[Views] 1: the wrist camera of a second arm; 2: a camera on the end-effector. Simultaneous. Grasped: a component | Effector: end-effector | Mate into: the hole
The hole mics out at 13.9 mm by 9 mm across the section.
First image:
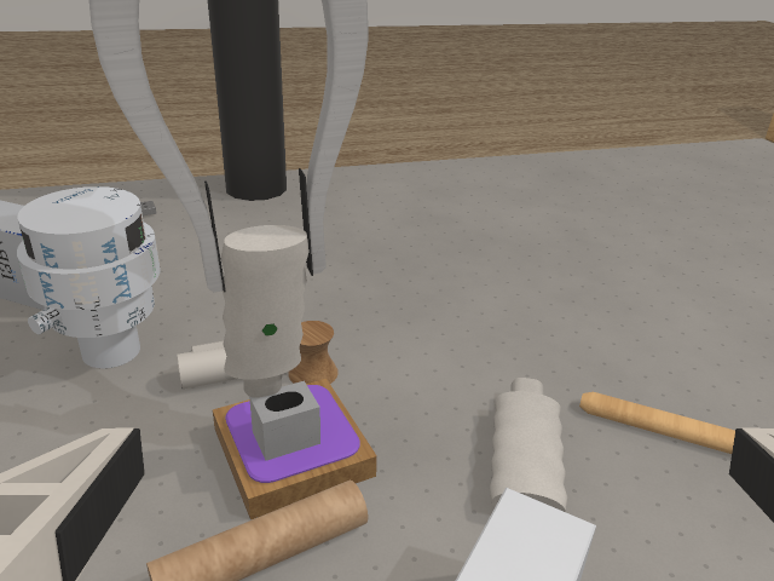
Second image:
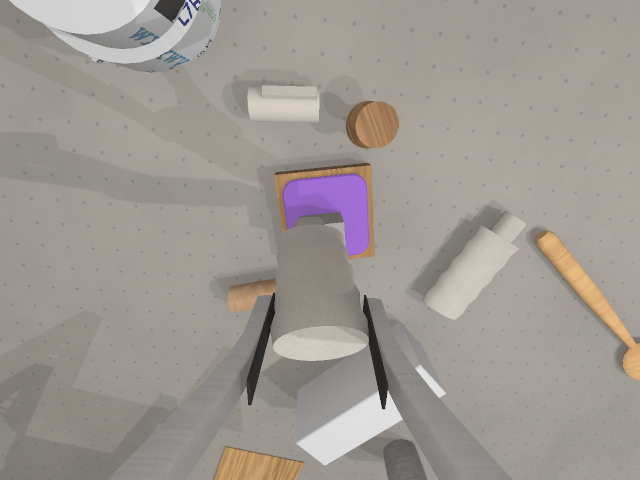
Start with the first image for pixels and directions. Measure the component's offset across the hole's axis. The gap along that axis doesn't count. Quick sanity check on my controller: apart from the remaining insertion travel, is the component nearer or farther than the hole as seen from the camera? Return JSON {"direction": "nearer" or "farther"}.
{"direction": "farther"}
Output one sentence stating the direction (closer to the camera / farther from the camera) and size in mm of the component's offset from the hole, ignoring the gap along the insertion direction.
The component is 6.9 mm farther from the camera.
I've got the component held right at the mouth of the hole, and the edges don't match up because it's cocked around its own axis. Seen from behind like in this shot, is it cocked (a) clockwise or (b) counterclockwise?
a
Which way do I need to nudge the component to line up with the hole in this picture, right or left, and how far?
Right, 7.3 mm
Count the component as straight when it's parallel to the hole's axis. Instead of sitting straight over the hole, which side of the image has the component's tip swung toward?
Left
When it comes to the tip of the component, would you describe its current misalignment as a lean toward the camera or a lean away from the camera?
Away
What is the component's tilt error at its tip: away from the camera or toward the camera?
The tip is off by 9° away from the camera.
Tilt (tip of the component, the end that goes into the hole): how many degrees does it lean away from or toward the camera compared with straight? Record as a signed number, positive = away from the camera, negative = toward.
9°
